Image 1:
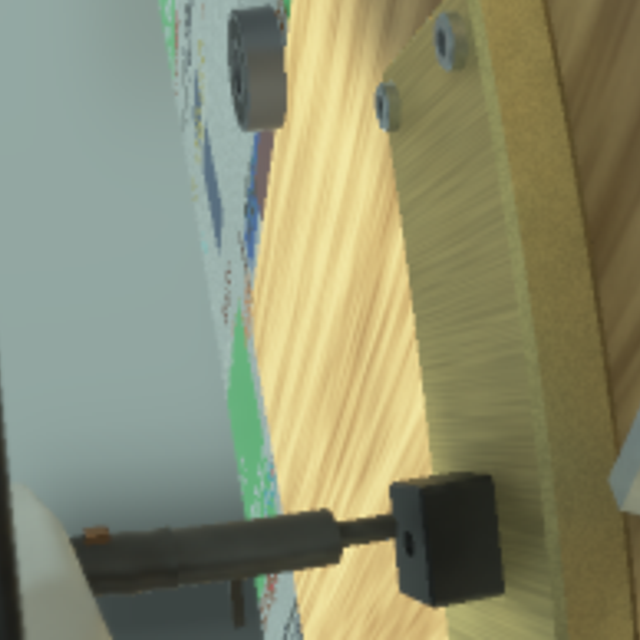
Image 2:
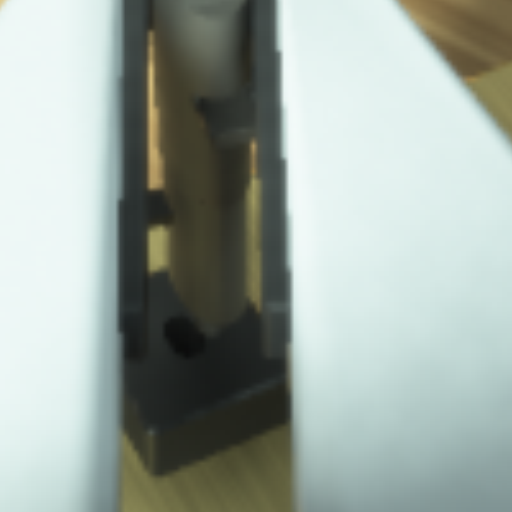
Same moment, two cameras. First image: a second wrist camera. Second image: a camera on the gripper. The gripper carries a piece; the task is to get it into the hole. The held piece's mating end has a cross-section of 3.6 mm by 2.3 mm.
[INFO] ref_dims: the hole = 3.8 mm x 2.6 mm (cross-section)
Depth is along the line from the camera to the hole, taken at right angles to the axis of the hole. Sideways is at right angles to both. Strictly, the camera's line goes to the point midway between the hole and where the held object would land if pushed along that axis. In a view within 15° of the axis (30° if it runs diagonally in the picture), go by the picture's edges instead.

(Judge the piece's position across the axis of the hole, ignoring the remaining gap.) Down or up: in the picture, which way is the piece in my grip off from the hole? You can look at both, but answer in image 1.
up
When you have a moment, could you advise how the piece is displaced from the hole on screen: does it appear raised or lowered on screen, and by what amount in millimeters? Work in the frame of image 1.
Raised, 2.0 mm
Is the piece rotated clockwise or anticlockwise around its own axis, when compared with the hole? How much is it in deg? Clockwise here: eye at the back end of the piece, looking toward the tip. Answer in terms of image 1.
Can't tell exactly from this view: somewhere between 19° clockwise and 9° anticlockwise. I'd look again from closer, or from another side.
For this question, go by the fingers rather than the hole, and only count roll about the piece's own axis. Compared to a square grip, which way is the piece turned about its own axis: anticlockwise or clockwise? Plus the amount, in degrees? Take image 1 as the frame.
Can't tell exactly from this view: somewhere between 1° clockwise and 27° anticlockwise. A closer look or another angle would help.
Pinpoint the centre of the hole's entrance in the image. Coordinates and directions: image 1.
(408, 543)
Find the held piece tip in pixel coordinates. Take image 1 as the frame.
(393, 525)
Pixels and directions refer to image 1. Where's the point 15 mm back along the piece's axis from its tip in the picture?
(240, 549)
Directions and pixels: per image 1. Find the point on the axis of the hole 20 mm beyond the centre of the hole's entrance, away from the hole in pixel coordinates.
(203, 572)
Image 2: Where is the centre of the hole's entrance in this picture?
(184, 336)
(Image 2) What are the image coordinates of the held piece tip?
(208, 316)
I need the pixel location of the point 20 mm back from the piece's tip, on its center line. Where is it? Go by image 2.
(204, 159)
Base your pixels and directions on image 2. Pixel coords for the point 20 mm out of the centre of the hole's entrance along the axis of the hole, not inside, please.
(179, 181)
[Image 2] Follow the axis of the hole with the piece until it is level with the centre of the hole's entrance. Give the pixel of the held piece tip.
(209, 325)
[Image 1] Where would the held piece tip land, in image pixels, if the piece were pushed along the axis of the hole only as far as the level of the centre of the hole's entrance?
(406, 523)
